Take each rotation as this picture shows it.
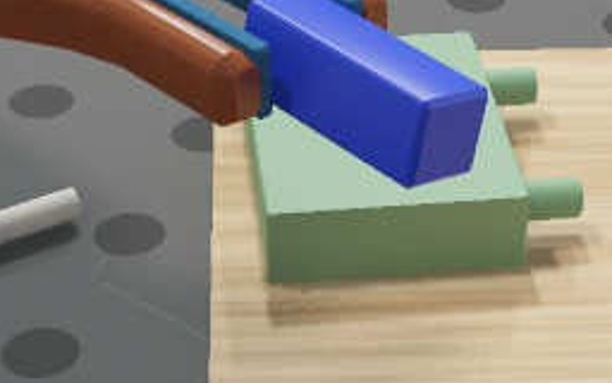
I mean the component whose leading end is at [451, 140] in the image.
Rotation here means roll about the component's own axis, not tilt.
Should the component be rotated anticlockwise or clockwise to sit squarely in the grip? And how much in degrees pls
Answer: anticlockwise, 15.3 degrees
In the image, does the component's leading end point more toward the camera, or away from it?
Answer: toward
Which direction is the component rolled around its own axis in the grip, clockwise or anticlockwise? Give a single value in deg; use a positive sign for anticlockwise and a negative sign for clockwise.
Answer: -15.3
